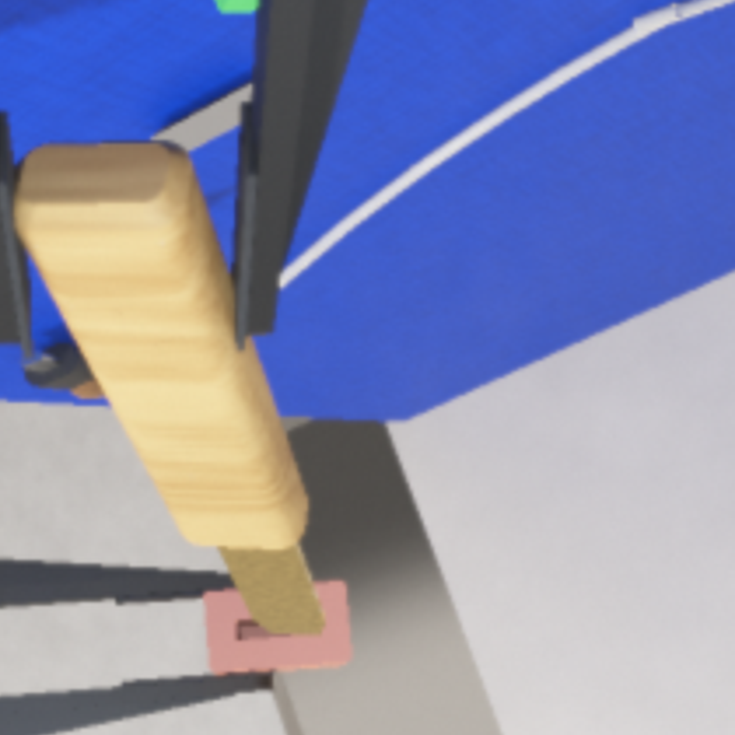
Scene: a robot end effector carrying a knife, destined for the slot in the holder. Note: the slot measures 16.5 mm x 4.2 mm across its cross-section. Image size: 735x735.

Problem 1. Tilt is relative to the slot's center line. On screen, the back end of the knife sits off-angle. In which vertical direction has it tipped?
Up
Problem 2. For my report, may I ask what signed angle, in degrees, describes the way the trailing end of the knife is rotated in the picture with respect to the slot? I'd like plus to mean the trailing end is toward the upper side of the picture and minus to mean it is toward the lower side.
+17°
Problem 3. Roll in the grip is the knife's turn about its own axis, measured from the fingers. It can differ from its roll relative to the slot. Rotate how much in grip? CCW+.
+11°
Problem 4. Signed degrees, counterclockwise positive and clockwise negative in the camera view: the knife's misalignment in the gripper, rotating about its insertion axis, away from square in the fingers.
-11°
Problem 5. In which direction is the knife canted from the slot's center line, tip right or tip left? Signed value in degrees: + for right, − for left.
+9
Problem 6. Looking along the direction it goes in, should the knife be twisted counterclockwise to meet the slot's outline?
Yes.
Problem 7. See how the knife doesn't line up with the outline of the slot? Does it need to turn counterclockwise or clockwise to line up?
counterclockwise
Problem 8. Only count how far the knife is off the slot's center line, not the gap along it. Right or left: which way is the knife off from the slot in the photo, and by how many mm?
Right, 3.6 mm
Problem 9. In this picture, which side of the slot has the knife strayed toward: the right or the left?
It has strayed toward the right.
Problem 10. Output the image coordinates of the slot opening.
(277, 626)
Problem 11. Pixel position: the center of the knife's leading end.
(295, 633)
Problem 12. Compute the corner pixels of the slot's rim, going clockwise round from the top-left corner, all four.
(235, 619), (317, 613), (319, 633), (237, 640)
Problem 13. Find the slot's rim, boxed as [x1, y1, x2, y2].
[235, 613, 319, 640]
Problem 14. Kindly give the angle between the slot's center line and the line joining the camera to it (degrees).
3°
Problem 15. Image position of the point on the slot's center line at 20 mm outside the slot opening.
(276, 621)
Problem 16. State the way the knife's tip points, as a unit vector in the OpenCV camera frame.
[0.21, 0.40, 0.89]
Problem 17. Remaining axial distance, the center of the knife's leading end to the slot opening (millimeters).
Unclear when looking along the axis: roughly 0 to 25 mm. A look from the side would help.
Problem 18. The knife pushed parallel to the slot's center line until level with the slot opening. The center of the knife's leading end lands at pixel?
(295, 636)
